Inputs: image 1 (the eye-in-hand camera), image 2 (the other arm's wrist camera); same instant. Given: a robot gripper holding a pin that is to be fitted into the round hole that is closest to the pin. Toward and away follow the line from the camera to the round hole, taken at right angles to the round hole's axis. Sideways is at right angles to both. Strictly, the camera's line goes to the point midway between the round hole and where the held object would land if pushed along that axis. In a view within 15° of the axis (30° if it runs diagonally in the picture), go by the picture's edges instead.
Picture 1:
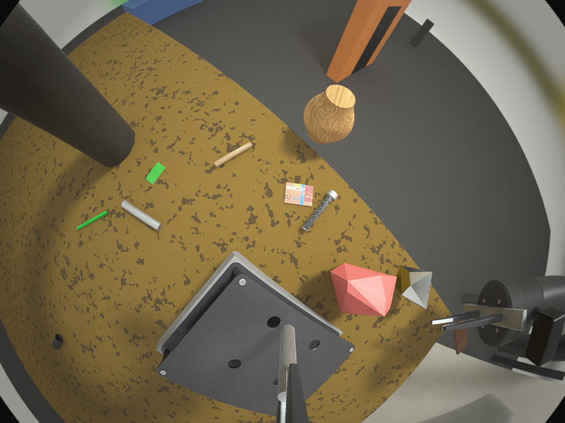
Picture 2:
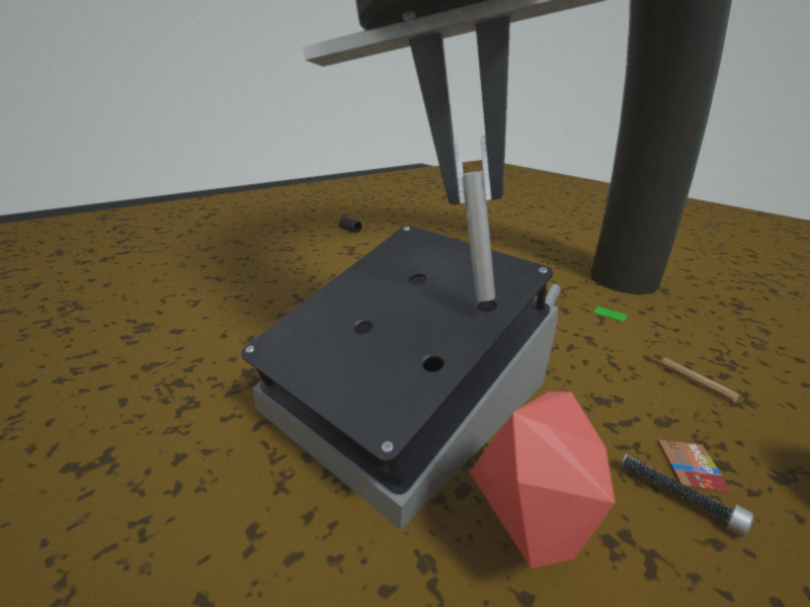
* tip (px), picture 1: (287, 330)
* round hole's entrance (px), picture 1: (274, 322)
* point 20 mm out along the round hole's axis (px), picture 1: (283, 337)
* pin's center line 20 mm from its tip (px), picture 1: (287, 346)
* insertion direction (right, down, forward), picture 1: [-0.35, -0.02, 0.94]
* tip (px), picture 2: (485, 297)
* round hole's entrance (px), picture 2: (486, 305)
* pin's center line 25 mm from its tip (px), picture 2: (480, 250)
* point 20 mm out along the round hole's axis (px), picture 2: (485, 275)
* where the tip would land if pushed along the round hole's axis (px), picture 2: (486, 313)
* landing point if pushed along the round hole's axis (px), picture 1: (282, 322)
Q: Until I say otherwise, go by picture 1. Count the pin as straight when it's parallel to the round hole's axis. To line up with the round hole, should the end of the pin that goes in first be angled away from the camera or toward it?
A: toward
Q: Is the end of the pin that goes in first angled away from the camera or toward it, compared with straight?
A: away
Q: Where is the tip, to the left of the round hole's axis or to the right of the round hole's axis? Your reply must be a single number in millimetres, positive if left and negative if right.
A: -5.1
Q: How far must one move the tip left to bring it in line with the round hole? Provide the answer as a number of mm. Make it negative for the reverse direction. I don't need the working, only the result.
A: 5.1
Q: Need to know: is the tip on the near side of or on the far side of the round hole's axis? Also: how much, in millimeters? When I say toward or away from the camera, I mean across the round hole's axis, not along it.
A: 4.3 mm to the far side
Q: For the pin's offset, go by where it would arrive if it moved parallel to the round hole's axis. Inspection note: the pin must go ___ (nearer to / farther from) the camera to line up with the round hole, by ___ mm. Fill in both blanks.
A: Nearer to, 4.3 mm
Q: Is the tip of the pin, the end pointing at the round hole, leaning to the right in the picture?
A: Yes
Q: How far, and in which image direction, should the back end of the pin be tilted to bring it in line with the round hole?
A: 19° to the right
